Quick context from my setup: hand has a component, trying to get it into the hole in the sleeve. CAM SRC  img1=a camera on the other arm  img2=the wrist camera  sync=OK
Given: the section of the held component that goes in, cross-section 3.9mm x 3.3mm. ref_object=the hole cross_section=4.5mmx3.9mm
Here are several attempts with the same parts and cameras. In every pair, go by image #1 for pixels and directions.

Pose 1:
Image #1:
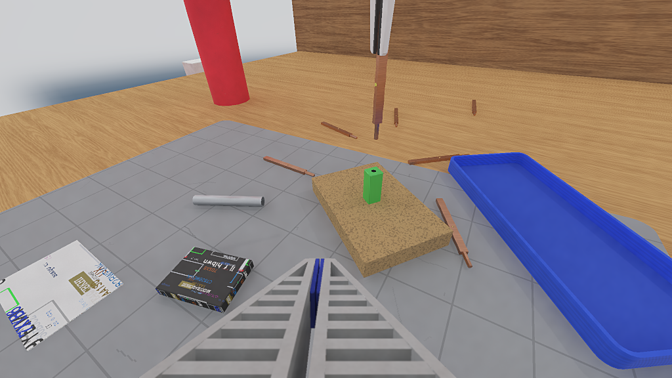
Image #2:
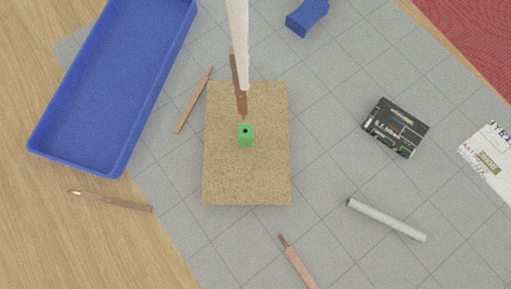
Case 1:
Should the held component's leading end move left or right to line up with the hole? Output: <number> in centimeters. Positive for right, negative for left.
0.00
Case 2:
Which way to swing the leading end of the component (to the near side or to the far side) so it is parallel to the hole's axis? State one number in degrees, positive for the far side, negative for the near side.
0
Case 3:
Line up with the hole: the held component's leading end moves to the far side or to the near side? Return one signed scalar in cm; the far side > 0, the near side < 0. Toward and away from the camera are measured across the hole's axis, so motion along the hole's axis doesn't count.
0.00
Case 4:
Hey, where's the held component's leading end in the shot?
(375, 139)

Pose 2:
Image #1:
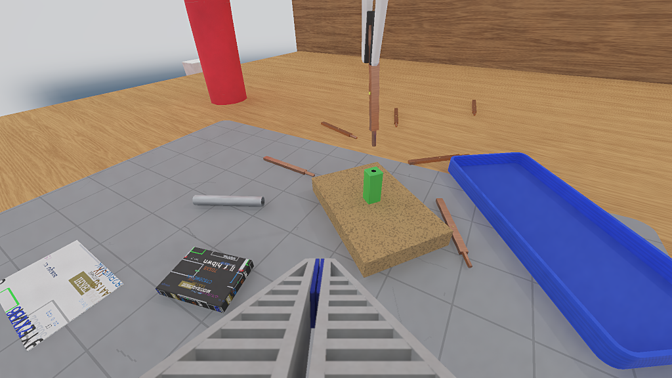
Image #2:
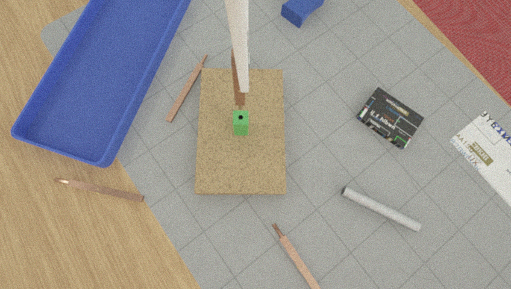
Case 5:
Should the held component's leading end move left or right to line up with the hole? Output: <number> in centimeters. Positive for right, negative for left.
0.11
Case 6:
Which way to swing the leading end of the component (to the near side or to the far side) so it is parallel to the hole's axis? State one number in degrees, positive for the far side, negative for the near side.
5
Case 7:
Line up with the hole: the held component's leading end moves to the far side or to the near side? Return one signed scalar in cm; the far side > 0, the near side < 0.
-0.12
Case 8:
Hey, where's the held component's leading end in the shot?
(374, 145)

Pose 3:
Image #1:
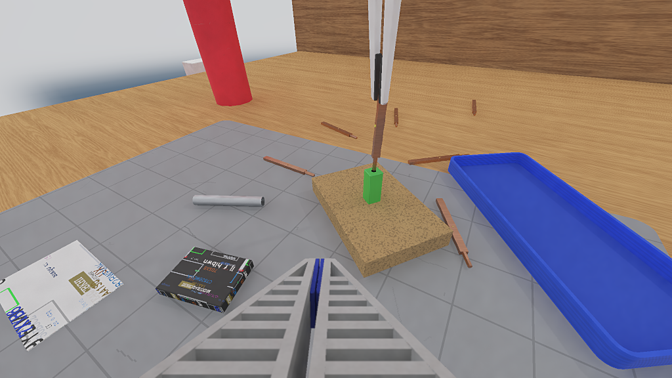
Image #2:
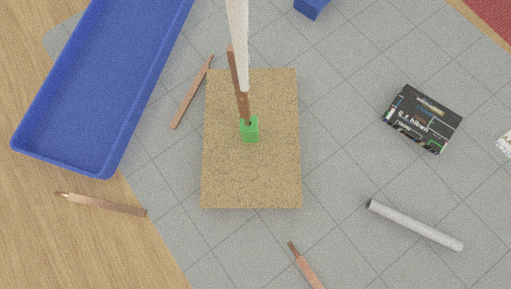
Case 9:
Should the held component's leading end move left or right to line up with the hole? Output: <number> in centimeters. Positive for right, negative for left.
-0.04
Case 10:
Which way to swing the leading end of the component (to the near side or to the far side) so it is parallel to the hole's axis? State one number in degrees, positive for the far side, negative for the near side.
-3
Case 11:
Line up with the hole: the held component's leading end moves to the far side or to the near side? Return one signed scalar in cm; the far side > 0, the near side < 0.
-0.12
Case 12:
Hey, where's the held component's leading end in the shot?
(374, 169)

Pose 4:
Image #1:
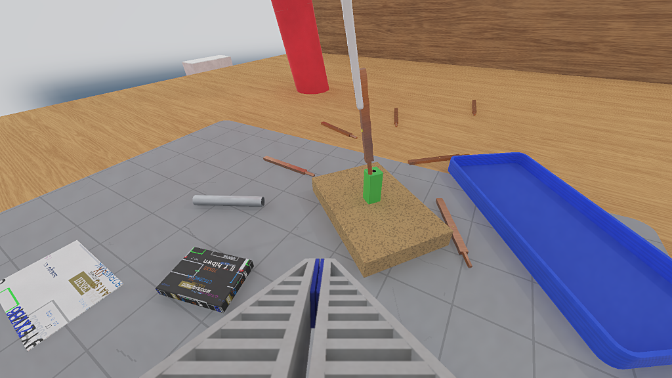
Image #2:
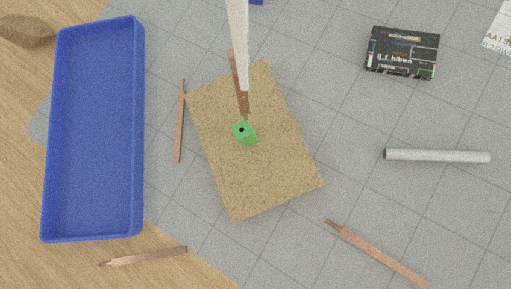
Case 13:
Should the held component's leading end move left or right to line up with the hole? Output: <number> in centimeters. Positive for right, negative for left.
0.25
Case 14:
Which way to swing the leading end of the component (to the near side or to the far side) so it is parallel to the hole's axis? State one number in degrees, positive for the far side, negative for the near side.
-5
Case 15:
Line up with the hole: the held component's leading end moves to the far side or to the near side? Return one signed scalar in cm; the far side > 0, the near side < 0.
0.78
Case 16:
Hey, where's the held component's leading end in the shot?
(370, 173)
